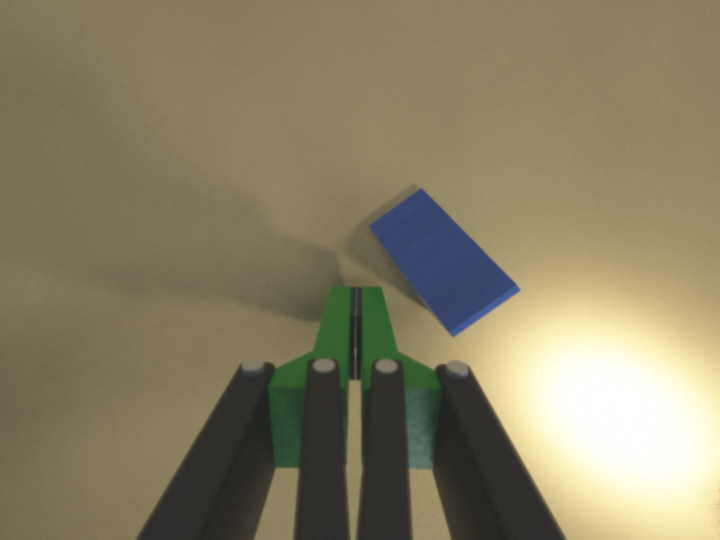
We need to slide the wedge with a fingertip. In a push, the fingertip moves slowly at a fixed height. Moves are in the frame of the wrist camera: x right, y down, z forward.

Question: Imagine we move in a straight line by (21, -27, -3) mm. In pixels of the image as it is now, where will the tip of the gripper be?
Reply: (418, 235)

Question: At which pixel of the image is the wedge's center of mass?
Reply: (440, 266)

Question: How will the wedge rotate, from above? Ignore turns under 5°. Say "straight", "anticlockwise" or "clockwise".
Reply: clockwise

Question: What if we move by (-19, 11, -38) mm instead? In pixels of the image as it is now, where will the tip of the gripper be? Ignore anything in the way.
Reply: (275, 379)

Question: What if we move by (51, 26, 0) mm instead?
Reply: (506, 395)

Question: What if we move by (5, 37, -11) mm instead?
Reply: (370, 440)

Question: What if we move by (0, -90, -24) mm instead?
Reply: (355, 0)
